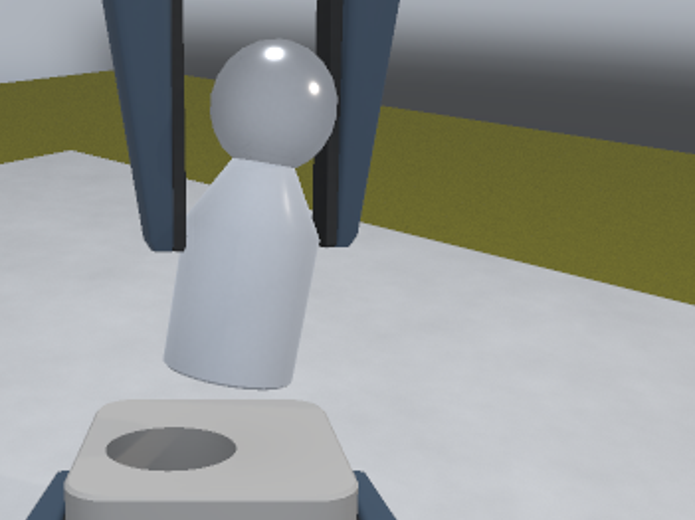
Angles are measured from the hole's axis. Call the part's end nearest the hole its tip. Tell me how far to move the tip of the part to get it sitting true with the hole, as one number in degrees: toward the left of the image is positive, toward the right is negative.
-9°

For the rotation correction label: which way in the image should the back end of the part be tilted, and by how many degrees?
Left, 9°

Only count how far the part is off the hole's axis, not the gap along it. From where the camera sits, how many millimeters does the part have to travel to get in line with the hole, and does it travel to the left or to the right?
9.5 mm, to the left

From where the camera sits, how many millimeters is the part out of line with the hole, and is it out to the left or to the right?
9.5 mm, to the right

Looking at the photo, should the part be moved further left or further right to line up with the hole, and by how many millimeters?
Further left, 9.5 mm
